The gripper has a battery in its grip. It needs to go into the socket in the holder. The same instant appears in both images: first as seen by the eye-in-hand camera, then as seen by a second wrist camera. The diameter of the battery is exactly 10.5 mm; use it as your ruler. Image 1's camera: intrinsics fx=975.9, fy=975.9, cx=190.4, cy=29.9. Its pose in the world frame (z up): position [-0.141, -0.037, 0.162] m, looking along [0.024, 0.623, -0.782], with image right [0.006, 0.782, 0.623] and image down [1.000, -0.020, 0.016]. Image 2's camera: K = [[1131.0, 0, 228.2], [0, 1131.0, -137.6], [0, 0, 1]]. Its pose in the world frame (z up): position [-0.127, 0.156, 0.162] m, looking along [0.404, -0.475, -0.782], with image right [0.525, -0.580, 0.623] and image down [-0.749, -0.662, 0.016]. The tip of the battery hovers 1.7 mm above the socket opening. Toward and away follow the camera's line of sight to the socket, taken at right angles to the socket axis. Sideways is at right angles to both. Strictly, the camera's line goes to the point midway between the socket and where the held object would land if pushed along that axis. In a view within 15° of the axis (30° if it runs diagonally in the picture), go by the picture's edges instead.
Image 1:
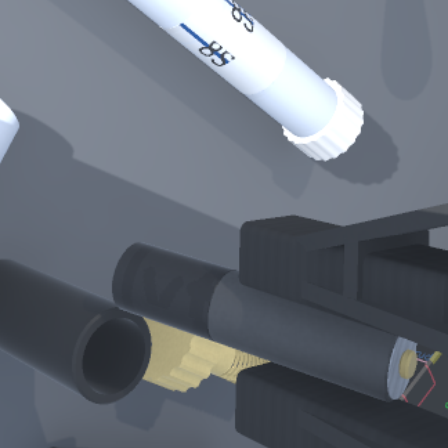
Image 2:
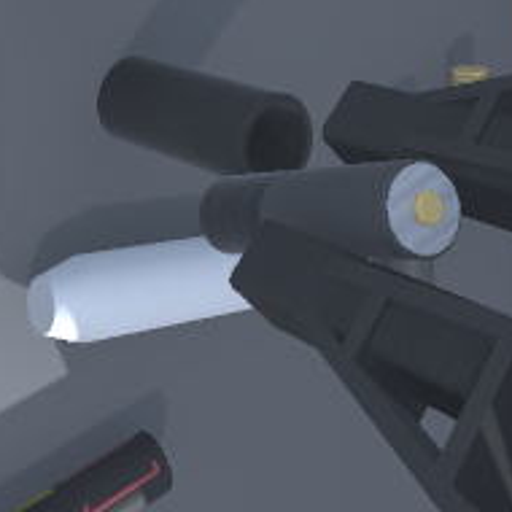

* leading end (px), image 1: [131, 275]
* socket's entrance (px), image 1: [114, 356]
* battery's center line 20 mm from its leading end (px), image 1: [243, 311]
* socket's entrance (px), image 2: [277, 144]
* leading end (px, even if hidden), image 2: [231, 215]
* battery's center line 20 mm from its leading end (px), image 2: [306, 212]
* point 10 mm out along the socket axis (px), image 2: [324, 159]
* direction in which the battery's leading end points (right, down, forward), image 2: [-0.47, 0.28, 0.84]
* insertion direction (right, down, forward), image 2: [-0.62, -0.02, 0.78]
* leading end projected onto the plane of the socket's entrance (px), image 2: [224, 211]
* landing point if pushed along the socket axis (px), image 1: [124, 272]
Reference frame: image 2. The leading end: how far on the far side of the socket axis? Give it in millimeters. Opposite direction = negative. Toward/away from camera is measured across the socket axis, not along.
-5.6
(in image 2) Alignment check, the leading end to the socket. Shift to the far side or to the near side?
far side
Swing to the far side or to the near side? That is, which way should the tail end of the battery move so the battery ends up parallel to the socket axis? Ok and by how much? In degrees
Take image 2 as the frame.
16° to the far side
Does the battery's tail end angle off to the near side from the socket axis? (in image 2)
yes
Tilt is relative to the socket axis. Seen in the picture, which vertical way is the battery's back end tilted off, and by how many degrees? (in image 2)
Up, 12°
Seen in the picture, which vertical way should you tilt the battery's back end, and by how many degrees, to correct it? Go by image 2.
Down, 12°
